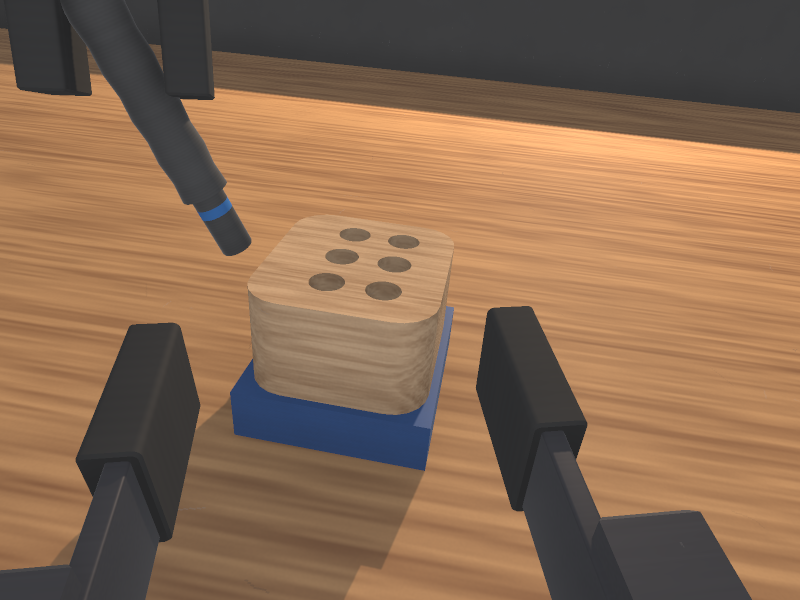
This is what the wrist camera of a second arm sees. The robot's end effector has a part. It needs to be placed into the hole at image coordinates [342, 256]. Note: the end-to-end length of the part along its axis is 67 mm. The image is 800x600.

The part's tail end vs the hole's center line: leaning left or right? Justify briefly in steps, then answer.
Bottom at [237, 247]
50 mm back along its center line: [129, 65]
If it were straight, that would be at [221, 48]
The difference has a component of 93.8 px left
At about 4.7 px/mm, that's 93.8 / 4.7 = 20.0 mm
Its tail end leans asin(20.0 / 50) = 24° that way, so its bottom points right
Final answer: Left

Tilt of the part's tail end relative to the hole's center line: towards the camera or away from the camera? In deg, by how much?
Towards, 2 degrees

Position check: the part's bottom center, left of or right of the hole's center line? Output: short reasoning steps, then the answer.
Bottom at [237, 247], hole at [342, 256]
Gap along the axis ≈ 3.5 mm
Pushed straight in, it lands at [238, 258]
Its miss has a component of 103.1 px left
Scale that way ≈ 3.64 px/mm
Offset = 103.1 / 3.64 = 28.3 mm
Final answer: Left
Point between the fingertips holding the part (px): [126, 95]
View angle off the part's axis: 67 degrees
